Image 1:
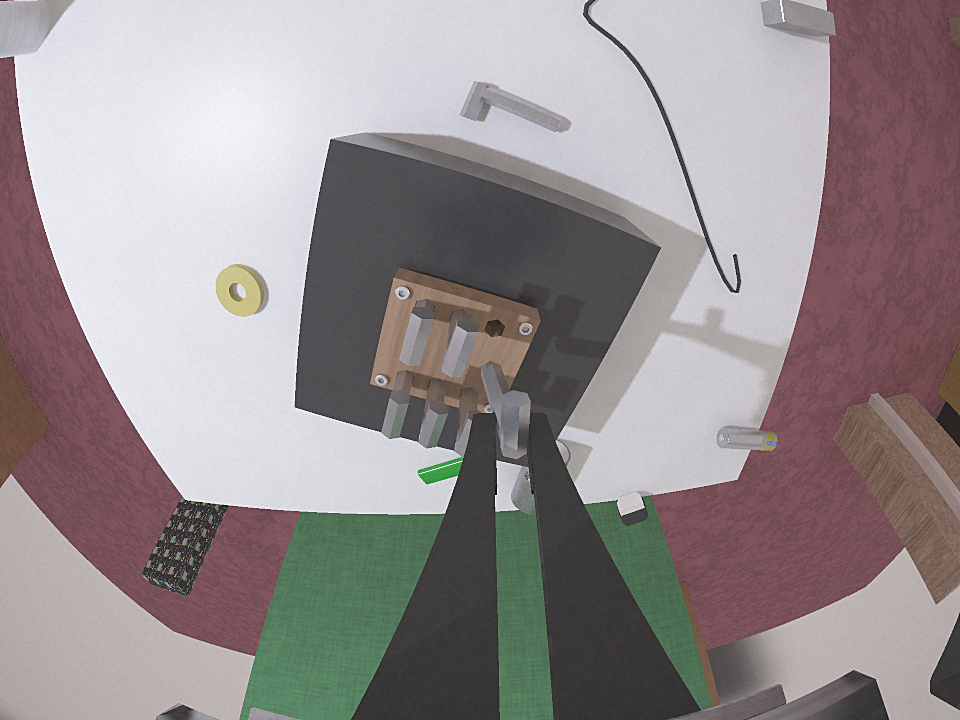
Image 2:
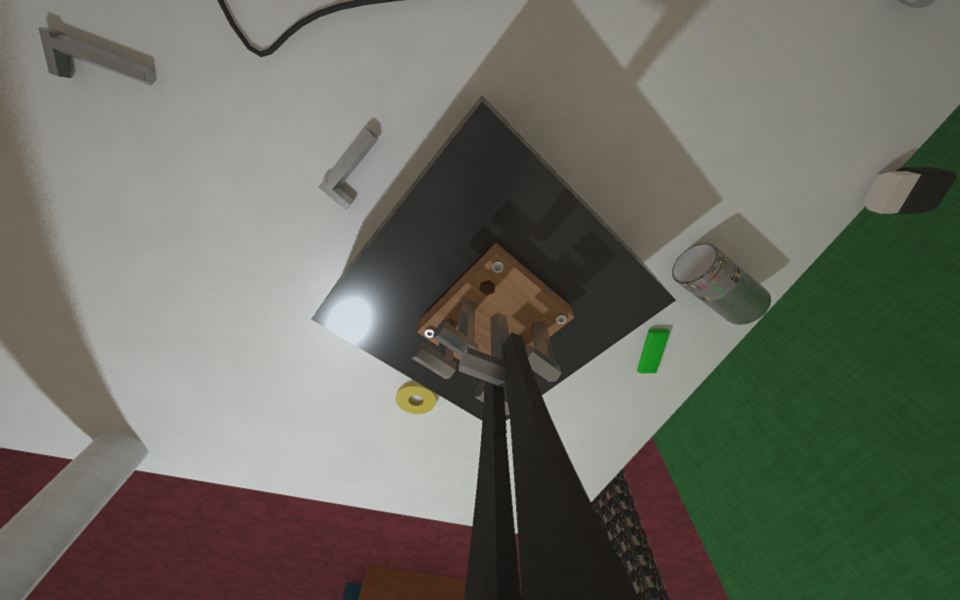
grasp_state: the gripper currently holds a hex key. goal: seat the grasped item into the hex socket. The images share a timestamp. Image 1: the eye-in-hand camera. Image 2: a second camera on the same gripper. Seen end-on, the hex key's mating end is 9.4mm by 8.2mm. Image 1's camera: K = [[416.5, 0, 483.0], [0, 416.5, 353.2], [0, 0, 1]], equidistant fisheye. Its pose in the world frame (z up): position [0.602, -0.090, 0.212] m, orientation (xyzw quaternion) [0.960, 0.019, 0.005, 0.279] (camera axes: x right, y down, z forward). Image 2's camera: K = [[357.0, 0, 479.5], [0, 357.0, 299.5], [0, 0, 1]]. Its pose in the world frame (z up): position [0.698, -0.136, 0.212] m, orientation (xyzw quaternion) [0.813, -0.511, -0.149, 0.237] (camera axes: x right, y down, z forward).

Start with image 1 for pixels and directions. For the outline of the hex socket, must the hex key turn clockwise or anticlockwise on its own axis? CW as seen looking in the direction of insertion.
clockwise
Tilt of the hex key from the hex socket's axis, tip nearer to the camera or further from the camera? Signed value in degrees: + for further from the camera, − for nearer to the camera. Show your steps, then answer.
If it were straight, the hex key would be seen about 35° from end-on
It's seen about 31° from end-on
Its rear end leans 35 - 31 = 4° nearer to the camera, so its tip points further from the camera
Final answer: 4
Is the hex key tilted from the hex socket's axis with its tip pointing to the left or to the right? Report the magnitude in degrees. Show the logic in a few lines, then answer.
Tip at (490, 369)
50 mm back along its center line: (516, 446)
If it were straight, that would be at (492, 456)
The difference has a component of 24.4 px to the right
At about 3.09 px/mm, that's 24.4 / 3.09 = 7.9 mm
Its rear end leans asin(7.9 / 50) = 9° that way, so its tip points to the left
Final answer: 9° left
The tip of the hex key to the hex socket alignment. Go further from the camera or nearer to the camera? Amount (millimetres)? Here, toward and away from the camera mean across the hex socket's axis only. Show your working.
Image 1: tip at (490, 369), hex socket at (494, 328)
Image 2: tip at (498, 320), hex socket at (487, 287)
Let g be the gap along the axis, d the offset away from image 1's camera, and s the offset to the right in image 1
s ≈ -2.5 mm
In image 1 it looks 17.2 mm out along the axis: 0.49 g + 0.87 d + 0.01 s = 17.2
In image 2 it looks 5.0 mm across the axis (right is positive): 0.92 d + 0.4 s = 5.0
Solving: g = 23.6 mm, d = 6.5 mm
Final answer: 6.5 mm nearer
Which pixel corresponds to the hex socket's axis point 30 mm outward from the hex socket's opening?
(496, 364)
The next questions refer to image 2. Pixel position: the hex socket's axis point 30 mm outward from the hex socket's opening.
(488, 319)
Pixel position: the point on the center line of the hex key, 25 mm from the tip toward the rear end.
(500, 345)
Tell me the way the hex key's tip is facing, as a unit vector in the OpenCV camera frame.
[0.01, -0.38, 0.92]
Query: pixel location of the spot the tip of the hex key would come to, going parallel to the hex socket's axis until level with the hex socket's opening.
(496, 295)
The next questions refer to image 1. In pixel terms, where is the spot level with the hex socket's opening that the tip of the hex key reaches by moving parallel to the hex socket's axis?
(489, 340)
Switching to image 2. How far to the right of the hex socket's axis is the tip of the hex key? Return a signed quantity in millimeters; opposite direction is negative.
4.9
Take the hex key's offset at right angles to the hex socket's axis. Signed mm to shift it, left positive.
4.9 mm
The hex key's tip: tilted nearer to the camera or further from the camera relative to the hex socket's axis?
further
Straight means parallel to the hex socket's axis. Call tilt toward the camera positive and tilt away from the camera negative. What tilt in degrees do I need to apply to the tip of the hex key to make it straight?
+10°
